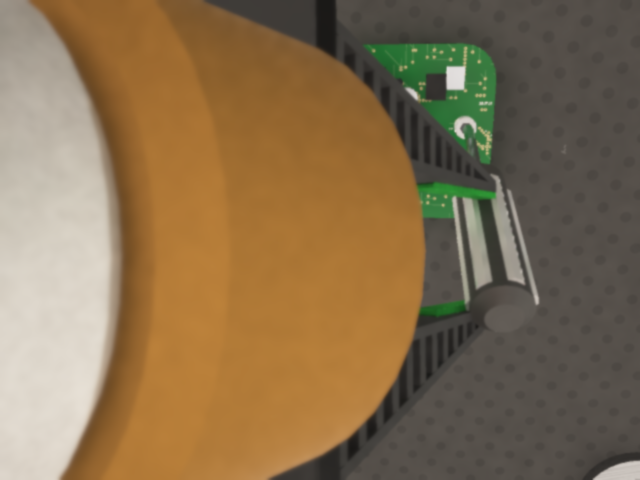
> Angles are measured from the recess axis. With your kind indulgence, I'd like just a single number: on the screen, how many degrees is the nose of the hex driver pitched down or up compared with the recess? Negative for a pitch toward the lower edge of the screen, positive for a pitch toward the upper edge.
+21°

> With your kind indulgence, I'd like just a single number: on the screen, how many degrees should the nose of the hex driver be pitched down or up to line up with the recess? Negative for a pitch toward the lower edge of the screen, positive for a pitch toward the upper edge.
-21°
